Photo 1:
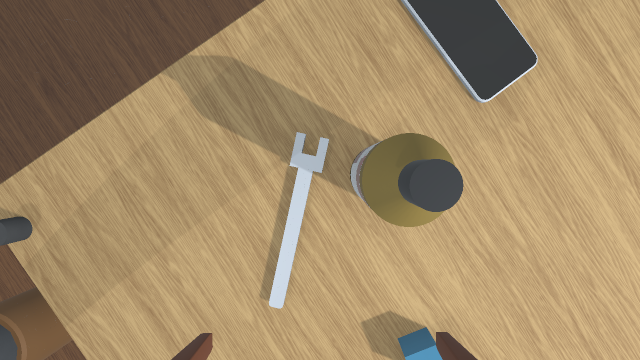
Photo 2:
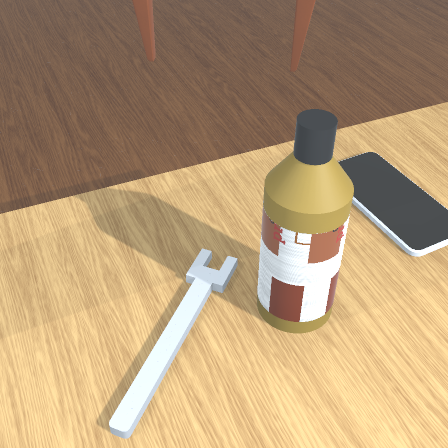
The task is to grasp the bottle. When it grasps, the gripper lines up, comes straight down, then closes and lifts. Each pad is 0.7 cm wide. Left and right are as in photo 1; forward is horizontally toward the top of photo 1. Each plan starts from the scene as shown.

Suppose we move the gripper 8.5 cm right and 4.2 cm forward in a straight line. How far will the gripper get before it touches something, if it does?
All the way

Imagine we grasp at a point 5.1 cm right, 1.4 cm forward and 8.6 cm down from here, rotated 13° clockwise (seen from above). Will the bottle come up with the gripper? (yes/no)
no

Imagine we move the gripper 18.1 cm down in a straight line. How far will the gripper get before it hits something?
All the way

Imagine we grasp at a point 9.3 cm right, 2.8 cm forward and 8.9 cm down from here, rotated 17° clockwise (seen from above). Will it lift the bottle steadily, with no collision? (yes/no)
no

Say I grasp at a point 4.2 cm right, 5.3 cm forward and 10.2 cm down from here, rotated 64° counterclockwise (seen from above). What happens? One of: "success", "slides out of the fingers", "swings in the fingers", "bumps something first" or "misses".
slides out of the fingers

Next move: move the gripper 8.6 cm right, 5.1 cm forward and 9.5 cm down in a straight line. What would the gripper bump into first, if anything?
The bottle

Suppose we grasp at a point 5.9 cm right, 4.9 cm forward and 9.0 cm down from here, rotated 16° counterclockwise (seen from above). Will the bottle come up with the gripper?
Yes.

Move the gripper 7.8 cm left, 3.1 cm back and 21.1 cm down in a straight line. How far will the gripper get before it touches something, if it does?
All the way

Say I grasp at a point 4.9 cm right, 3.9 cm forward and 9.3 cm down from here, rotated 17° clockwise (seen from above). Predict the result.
It slips out as the fingers close.

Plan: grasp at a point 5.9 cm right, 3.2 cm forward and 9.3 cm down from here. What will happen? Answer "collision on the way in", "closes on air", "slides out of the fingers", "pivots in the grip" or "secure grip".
slides out of the fingers

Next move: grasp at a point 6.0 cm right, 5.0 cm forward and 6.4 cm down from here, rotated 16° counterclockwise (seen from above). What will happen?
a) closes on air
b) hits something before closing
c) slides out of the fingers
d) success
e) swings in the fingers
d

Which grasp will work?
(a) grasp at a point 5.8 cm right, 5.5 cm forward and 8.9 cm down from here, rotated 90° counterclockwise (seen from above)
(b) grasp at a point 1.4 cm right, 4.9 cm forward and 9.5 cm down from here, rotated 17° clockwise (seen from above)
(a)
